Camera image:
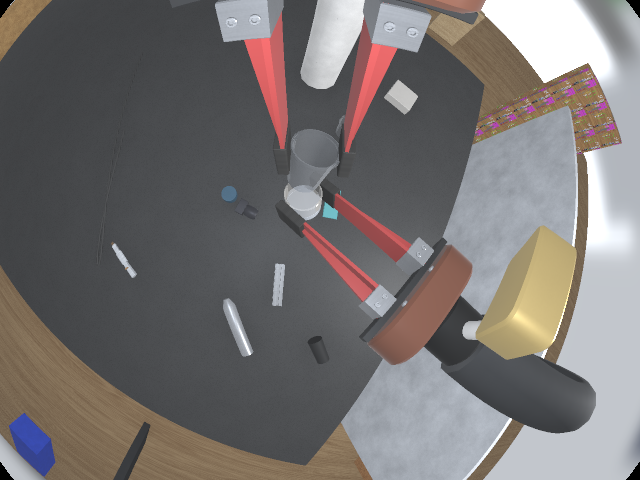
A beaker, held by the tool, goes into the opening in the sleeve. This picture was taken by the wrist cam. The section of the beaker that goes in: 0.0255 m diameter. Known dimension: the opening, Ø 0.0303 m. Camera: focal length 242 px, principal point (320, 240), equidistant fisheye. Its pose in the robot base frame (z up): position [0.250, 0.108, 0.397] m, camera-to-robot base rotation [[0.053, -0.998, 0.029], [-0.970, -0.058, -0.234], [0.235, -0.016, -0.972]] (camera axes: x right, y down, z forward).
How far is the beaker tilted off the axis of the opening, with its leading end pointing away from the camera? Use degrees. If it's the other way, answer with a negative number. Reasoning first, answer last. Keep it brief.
Leading end at (303, 179)
30 mm back along its center line: (314, 154)
If it were straight, that would be at (302, 157)
The difference has a component of 3.3 px further from the camera
At about 1.18 px/mm, that's 3.3 / 1.18 = 2.8 mm
Its back end leans asin(2.8 / 30) = 5° that way, so its leading end points nearer to the camera
Answer: -5
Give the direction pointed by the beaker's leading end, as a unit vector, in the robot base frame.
[-0.34, 0.07, -0.94]
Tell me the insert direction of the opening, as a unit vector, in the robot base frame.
[-0.24, -0.19, -0.95]
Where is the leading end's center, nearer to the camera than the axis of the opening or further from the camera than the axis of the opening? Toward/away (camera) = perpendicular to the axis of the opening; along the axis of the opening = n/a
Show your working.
Leading end at (303, 179), opening at (303, 192)
Gap along the axis ≈ 16.6 mm
Pushed straight in, it lands at (303, 188)
Its miss has a component of 4.2 px further from the camera
Scale that way ≈ 1.05 px/mm
Offset = 4.2 / 1.05 = 4.0 mm
Answer: further
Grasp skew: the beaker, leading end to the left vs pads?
yes
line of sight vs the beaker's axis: 38 deg
